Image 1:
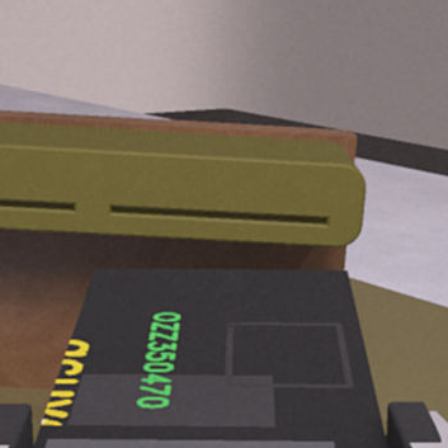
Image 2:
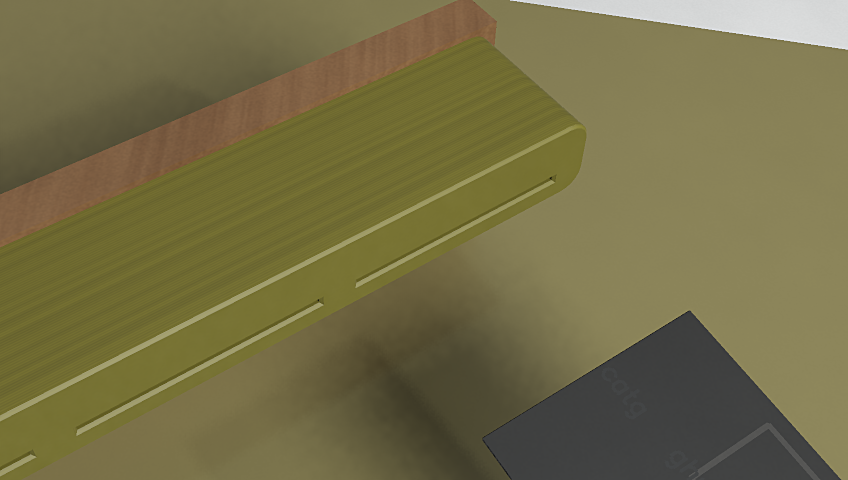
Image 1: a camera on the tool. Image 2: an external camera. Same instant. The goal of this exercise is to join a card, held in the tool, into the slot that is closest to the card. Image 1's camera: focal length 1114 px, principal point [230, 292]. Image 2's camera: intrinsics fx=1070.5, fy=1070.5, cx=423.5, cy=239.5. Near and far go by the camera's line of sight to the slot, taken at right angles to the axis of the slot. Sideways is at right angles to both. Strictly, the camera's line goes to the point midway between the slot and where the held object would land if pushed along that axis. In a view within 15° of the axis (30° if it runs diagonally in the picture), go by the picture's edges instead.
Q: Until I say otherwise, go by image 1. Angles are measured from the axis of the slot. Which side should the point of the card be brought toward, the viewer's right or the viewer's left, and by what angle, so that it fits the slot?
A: The viewer's left, 2°

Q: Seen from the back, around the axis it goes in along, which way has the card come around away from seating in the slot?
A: Counterclockwise

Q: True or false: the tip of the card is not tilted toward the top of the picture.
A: False

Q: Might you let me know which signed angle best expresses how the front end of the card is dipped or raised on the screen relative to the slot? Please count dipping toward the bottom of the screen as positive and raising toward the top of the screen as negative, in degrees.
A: -6°

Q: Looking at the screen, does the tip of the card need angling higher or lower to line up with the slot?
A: Lower

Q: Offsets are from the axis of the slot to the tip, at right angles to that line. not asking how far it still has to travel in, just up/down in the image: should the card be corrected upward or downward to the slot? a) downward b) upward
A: b

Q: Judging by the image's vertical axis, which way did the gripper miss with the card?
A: Down
